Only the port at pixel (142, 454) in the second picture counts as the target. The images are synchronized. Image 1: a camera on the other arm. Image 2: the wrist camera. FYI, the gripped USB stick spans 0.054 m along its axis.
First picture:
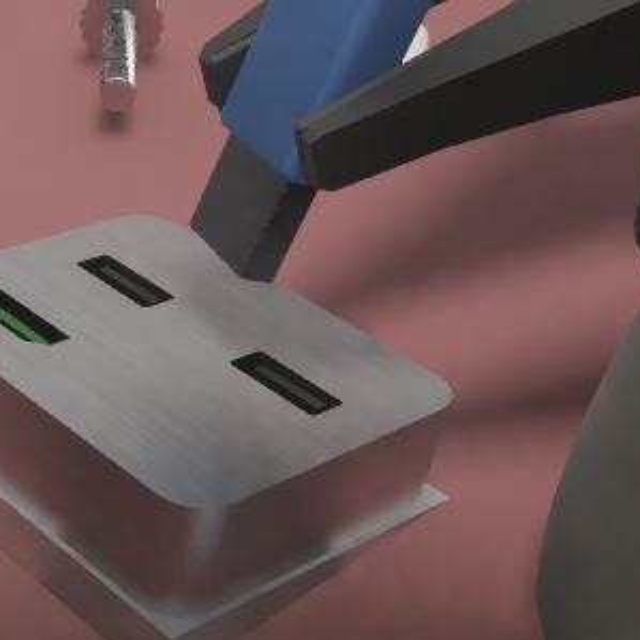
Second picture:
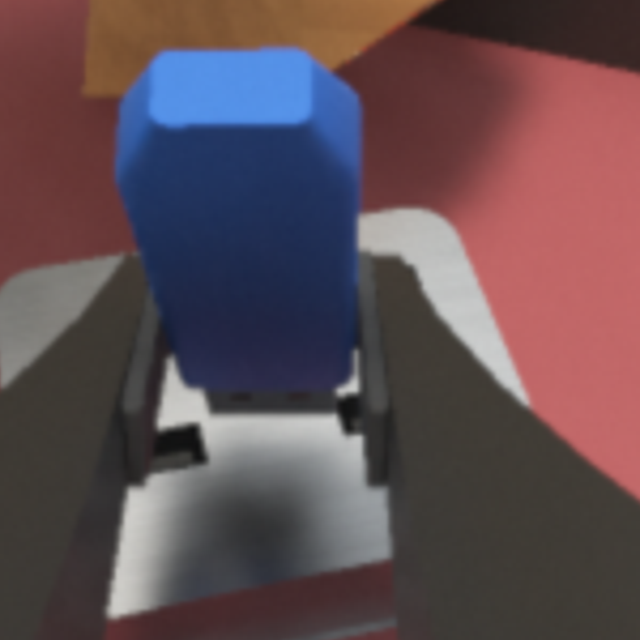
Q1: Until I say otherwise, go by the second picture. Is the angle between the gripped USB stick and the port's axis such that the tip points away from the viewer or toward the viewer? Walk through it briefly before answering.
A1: If it were straight, the gripped USB stick would be seen about 34° from end-on
It's seen about 19° from end-on
Its tail end leans 34 - 19 = 15° toward the viewer, so its tip points away from the viewer
=> Away

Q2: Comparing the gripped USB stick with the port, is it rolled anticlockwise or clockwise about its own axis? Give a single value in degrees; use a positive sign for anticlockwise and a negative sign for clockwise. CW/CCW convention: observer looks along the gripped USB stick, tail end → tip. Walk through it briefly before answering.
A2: Across its tip, its midline runs from [209, 394] to [336, 393]
Matched to the port, that would run from [210, 408] to [334, 379]
So it's rolled about 14° clockwise
=> -14

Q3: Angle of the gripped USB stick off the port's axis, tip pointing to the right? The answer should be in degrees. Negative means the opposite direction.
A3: 4
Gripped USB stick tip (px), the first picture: [229, 254]
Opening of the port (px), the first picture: [285, 382]
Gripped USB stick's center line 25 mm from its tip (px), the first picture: [332, 36]
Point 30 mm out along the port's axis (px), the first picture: [346, 113]
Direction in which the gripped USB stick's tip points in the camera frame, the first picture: [-0.35, 0.78, 0.51]
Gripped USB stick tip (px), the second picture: [273, 393]
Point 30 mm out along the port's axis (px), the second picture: [120, 257]
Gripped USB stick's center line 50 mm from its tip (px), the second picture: [235, 119]
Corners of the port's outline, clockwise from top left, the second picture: [74, 444], [200, 420], [210, 463], [81, 488]
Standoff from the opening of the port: 9.0 mm
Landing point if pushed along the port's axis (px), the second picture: [271, 445]
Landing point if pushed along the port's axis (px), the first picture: [215, 326]
